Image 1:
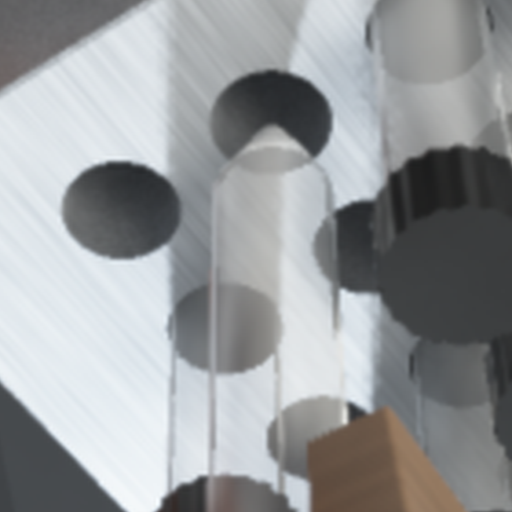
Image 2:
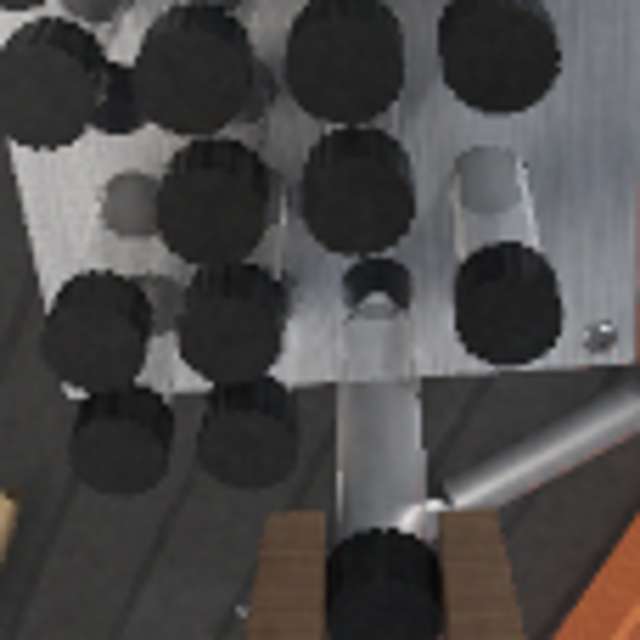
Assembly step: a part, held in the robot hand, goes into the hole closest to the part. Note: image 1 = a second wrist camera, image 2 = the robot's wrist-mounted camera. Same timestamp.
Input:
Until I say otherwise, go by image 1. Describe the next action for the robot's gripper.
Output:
It's lined up and straight, so slide it straight in.
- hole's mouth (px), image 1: (271, 123)
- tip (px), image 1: (271, 138)
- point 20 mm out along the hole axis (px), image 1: (275, 264)
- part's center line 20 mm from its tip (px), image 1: (274, 282)
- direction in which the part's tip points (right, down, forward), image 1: [0.00, -0.57, 0.82]
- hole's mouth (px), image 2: (377, 289)
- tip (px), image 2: (377, 298)
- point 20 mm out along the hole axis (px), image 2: (378, 374)
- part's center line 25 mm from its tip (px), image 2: (379, 410)
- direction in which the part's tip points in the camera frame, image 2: [0.00, -0.57, 0.82]
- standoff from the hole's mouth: 2.3 mm
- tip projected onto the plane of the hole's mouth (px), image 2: (377, 289)
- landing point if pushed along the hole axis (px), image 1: (271, 123)
